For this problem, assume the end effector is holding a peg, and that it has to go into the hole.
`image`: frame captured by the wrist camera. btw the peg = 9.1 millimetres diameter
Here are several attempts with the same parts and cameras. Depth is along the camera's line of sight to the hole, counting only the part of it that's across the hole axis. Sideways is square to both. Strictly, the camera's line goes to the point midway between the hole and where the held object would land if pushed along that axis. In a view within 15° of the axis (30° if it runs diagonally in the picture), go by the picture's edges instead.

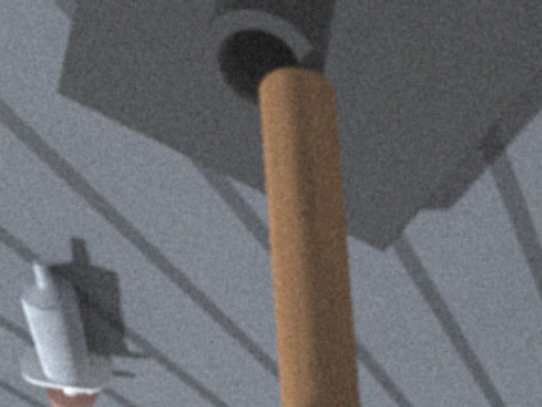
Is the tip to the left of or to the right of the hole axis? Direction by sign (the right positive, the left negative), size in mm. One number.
5
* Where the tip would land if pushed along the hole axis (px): (300, 80)

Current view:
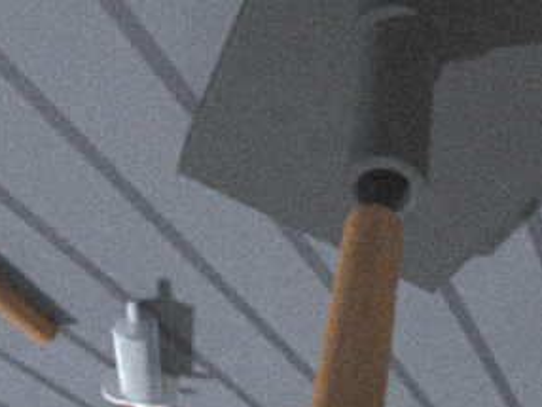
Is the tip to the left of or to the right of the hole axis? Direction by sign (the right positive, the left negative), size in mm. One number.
-1
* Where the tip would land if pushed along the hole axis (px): (379, 181)

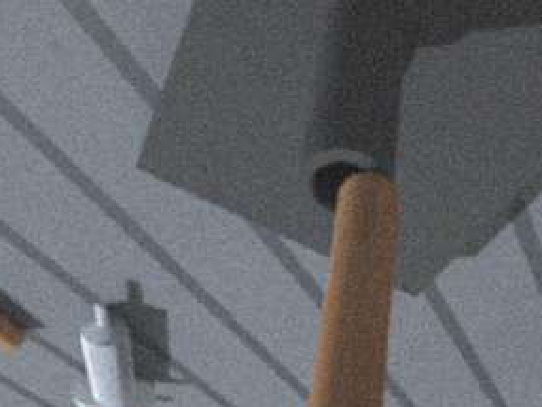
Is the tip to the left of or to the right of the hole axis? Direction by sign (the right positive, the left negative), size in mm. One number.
4
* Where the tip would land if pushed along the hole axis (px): (371, 190)

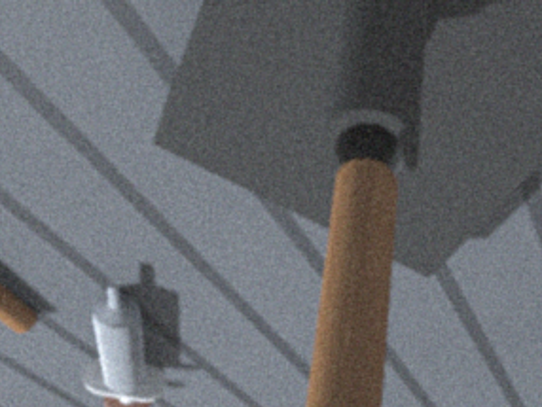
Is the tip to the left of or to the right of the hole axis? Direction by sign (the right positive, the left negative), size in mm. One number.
0
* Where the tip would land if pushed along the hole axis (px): (370, 152)

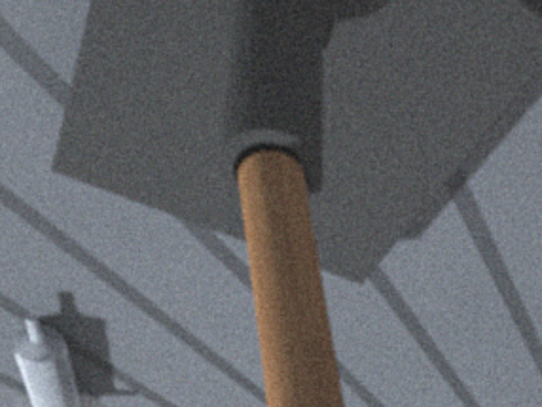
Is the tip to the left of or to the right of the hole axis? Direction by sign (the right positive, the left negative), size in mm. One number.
0
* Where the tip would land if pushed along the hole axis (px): (271, 173)

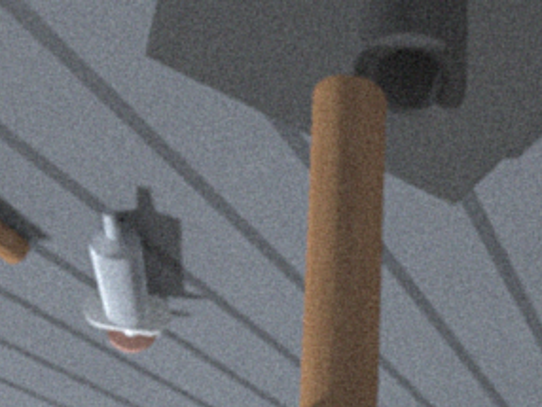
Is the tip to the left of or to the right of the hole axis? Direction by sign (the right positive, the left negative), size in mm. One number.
-8
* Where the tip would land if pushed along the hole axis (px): (352, 80)

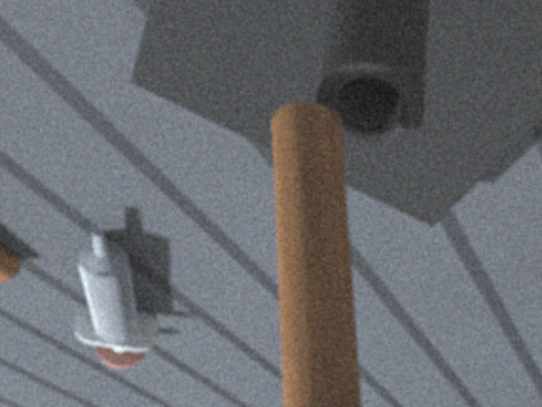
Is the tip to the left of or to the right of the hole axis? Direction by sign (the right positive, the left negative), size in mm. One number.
-8
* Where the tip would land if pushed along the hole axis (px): (310, 105)

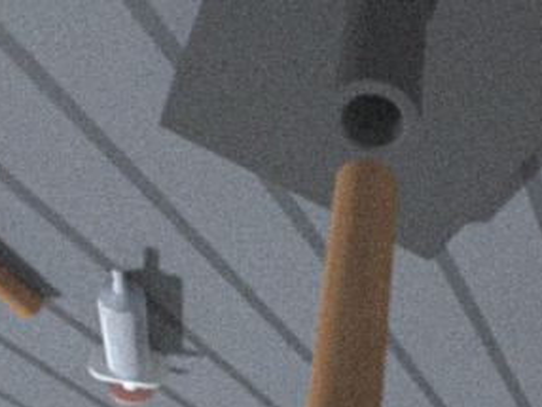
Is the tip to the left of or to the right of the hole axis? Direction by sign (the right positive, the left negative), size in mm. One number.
0
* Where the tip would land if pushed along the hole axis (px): (373, 123)
